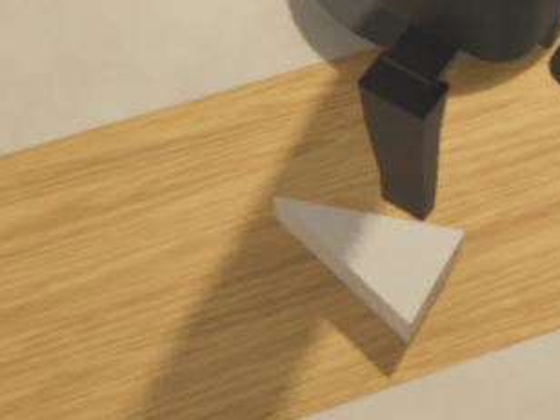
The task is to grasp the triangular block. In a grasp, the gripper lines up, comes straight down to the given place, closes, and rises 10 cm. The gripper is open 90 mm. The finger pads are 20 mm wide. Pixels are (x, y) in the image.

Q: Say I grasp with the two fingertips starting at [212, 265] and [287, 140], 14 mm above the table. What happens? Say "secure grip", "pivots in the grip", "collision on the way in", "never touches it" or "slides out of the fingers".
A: never touches it
